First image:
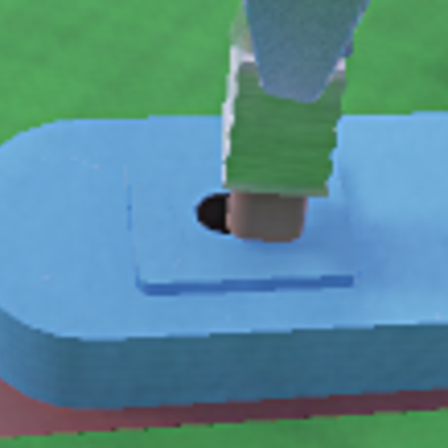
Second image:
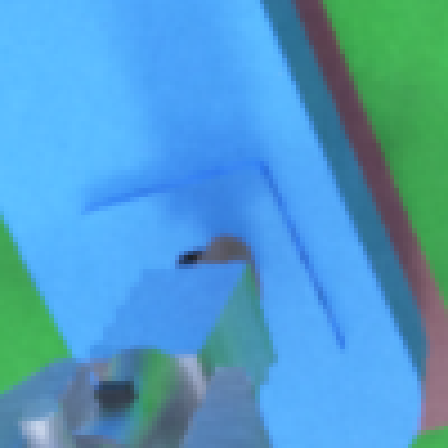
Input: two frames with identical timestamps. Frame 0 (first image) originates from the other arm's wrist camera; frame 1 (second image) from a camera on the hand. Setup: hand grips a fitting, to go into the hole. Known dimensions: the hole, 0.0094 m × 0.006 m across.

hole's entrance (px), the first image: (241, 212)
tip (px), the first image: (265, 228)
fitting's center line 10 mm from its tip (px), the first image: (275, 150)
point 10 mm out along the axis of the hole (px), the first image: (249, 142)
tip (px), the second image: (235, 270)
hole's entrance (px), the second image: (211, 291)
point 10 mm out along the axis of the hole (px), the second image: (193, 346)
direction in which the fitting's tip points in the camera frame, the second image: [0.14, -0.31, 0.94]
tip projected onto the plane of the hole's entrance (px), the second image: (236, 265)
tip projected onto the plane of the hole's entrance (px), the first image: (264, 235)
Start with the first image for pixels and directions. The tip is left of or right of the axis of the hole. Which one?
right
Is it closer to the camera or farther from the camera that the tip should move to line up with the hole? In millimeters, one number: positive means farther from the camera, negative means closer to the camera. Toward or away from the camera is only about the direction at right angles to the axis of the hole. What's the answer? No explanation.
3.0
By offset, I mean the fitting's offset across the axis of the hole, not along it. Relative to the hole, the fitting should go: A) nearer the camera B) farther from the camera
B
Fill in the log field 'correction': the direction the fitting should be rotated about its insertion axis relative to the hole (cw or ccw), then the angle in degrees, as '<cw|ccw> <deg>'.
ccw 7
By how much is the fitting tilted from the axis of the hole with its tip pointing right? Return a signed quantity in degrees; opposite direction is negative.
0
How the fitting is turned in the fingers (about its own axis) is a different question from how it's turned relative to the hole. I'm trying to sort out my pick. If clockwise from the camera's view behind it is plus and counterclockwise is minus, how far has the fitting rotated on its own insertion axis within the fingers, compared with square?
-11°
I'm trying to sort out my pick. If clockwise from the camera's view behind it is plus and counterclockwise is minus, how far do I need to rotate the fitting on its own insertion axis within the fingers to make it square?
11°
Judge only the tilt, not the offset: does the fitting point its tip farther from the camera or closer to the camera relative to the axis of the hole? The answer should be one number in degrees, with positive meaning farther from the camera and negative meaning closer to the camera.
-7
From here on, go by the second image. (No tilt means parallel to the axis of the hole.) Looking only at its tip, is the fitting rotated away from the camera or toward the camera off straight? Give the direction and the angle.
Toward the camera, 3°
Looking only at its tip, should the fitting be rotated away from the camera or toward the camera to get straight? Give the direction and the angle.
Away from the camera, 3°
